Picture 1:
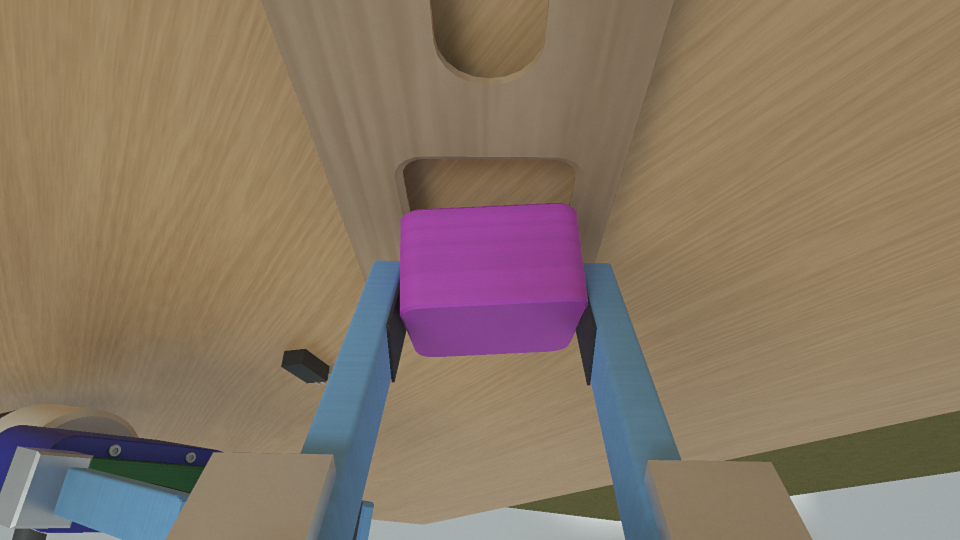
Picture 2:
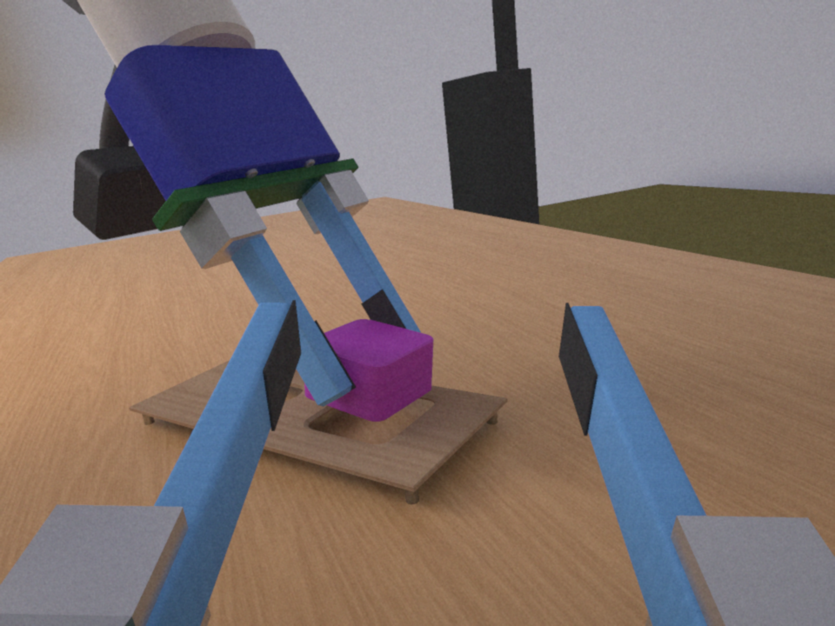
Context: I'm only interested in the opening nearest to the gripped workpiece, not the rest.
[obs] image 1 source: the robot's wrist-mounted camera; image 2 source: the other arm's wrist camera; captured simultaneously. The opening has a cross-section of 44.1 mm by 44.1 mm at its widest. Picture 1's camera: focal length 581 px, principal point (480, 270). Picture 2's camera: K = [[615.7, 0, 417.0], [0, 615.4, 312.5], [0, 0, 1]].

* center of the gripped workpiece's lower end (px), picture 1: (488, 244)
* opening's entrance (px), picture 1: (488, 215)
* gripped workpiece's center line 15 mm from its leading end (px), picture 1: (491, 296)
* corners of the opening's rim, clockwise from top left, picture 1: (399, 161), (579, 163), (559, 258), (417, 256)
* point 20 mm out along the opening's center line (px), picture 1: (487, 277)
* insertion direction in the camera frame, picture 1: [0.02, -0.86, 0.51]
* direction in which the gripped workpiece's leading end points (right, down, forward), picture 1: [-0.05, -0.92, 0.39]
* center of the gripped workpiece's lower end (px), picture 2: (369, 392)
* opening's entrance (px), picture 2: (372, 411)
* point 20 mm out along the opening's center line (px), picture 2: (366, 370)
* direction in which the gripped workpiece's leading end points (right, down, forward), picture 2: [-0.03, 0.95, 0.31]
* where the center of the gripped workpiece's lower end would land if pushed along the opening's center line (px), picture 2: (372, 411)
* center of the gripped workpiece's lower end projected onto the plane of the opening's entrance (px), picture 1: (488, 215)
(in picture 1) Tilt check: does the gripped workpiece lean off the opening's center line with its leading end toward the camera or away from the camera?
toward
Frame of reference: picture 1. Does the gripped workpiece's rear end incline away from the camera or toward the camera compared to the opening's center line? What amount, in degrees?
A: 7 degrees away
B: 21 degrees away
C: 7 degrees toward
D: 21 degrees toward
A
